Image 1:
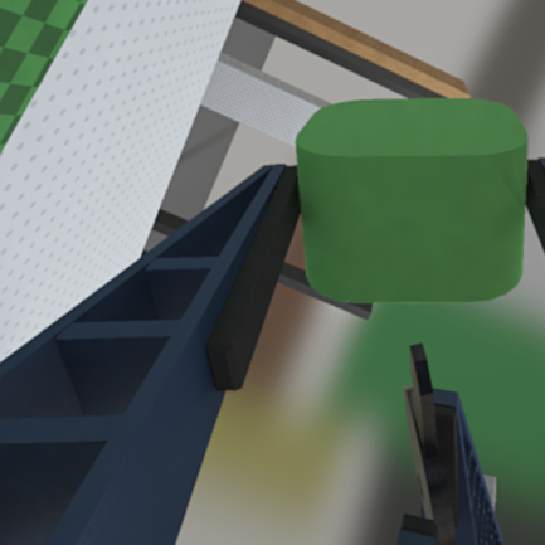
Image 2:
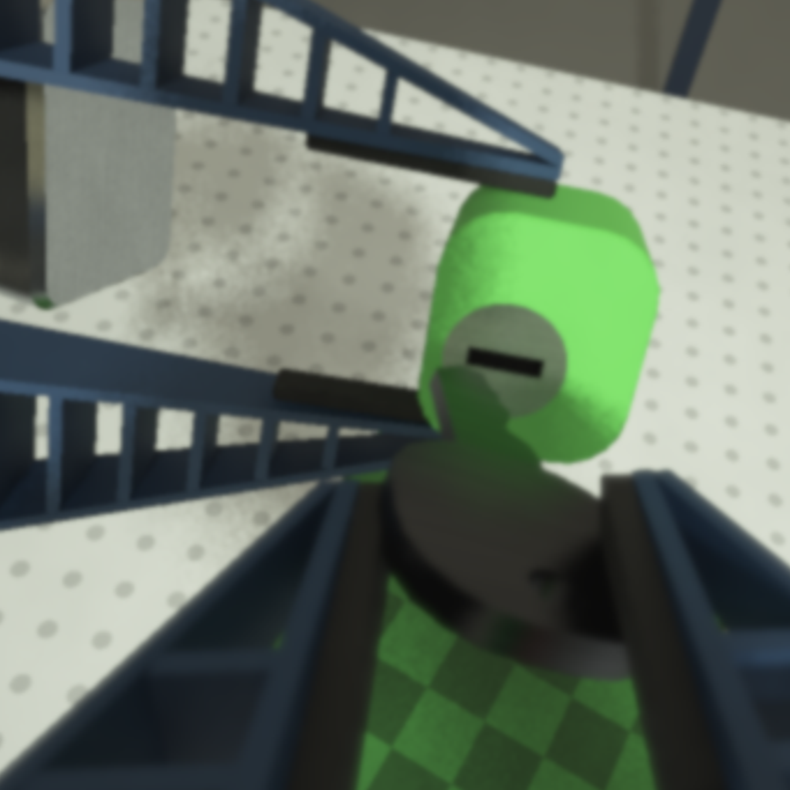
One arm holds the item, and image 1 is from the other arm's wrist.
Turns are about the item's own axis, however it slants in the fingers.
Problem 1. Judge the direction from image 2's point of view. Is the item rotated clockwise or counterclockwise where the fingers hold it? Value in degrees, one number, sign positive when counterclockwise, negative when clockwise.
-26

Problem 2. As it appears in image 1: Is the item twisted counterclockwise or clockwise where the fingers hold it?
Counterclockwise

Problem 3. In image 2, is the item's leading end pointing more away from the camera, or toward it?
Away

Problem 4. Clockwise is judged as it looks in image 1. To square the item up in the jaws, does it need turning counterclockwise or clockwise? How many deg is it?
Clockwise, 26 degrees
